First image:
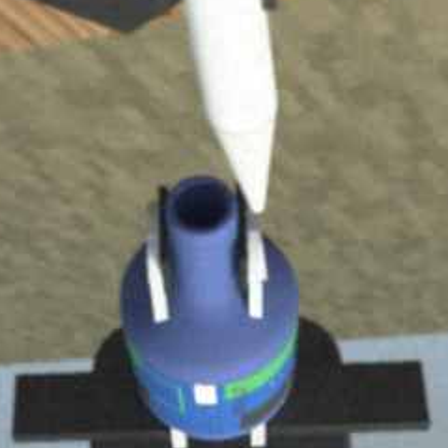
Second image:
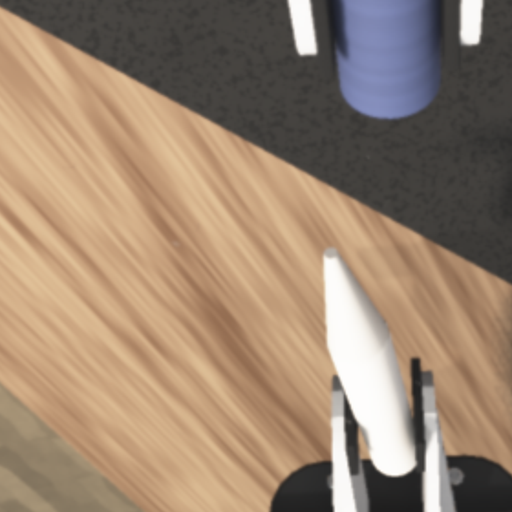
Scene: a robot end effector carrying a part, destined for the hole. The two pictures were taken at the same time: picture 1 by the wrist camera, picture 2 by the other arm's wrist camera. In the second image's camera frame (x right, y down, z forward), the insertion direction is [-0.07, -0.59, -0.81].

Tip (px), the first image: (256, 206)
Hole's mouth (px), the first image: (200, 204)
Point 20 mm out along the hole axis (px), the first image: (196, 149)
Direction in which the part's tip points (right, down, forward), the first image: [0.16, 0.58, 0.80]
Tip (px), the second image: (330, 253)
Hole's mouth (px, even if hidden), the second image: (390, 82)
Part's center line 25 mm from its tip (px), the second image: (355, 327)
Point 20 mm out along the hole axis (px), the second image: (394, 169)
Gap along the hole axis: 22 mm
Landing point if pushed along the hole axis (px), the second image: (317, 162)
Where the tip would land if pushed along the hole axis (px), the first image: (256, 264)
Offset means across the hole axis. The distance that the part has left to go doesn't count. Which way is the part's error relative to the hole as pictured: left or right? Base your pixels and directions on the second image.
Left
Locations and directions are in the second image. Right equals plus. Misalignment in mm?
-11 mm
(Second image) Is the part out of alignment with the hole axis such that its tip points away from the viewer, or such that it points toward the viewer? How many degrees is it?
3.0° toward
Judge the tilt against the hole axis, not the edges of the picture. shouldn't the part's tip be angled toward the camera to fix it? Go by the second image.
no
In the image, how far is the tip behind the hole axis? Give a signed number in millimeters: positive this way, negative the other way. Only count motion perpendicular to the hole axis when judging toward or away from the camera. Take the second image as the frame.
-13
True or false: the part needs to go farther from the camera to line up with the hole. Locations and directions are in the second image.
True
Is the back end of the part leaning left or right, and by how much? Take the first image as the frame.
Left, 4.8°
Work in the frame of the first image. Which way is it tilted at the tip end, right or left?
right
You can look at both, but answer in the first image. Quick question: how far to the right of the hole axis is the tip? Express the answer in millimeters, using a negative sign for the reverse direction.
10
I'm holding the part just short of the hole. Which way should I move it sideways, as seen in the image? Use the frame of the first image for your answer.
Left.
